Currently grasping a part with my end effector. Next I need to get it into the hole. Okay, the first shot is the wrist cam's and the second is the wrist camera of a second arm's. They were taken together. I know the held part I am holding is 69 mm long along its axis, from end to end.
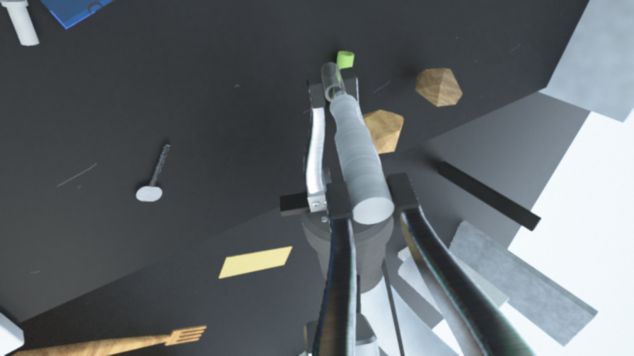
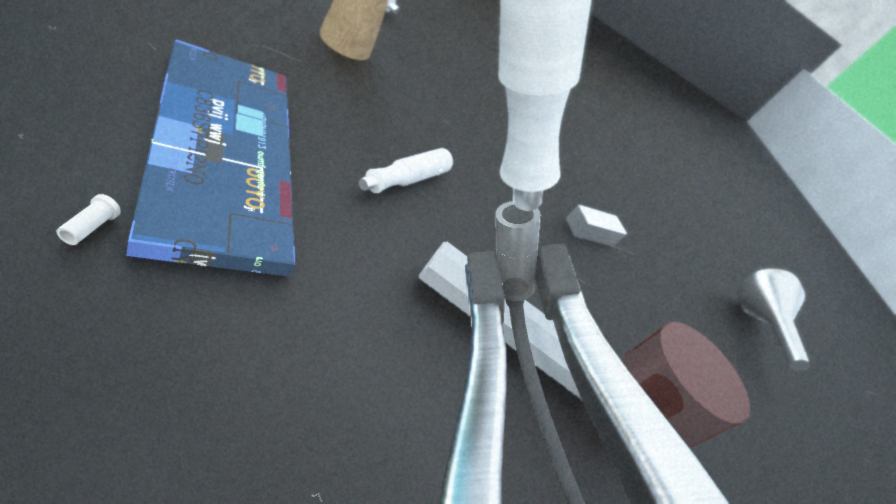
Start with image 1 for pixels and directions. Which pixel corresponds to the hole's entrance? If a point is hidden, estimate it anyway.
(335,93)
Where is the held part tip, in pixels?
(340,96)
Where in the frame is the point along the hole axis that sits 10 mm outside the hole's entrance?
(338,104)
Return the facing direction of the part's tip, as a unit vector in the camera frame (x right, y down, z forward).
[-0.11, -0.72, 0.69]
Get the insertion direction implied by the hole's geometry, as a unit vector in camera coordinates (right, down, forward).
[-0.09, -0.67, 0.74]
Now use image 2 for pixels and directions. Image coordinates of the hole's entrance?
(517,214)
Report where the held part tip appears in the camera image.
(527,201)
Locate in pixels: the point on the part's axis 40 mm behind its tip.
(543,15)
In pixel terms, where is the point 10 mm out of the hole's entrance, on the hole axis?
(519,177)
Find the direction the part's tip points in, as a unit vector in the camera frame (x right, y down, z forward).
[0.05, 0.69, 0.73]
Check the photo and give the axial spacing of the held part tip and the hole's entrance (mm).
3.3 mm
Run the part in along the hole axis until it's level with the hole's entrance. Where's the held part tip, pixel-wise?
(526,213)
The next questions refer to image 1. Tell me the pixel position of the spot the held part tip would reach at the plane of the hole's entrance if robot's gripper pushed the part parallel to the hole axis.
(339,92)
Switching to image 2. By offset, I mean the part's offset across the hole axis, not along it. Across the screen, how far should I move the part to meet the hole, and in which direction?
1.9 mm to the left
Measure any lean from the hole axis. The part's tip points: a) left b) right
a
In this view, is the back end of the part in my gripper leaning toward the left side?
No
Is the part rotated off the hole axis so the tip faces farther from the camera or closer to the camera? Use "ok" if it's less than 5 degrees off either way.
ok
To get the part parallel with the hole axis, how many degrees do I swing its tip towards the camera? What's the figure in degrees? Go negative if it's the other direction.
4
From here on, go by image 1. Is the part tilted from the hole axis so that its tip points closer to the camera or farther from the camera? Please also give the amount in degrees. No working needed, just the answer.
Closer, 4 degrees
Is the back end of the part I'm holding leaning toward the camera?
No.
